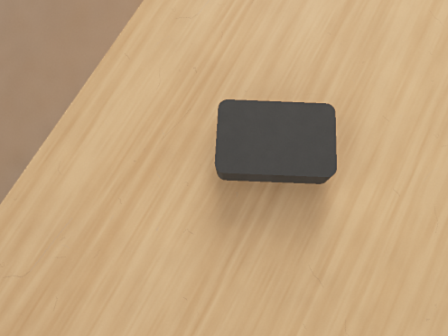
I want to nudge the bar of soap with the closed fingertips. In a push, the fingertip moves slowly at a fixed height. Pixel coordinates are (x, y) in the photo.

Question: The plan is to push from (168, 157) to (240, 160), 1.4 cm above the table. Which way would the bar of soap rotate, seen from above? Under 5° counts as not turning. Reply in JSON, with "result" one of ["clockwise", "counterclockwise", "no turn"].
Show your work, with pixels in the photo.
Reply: In the photo, it goes mostly right.
The center of mass is at (274, 142).
The push's line passes below the center of mass.
Pushing right, below the center of mass, turns it counterclockwise.
Answer: {"result": "counterclockwise"}
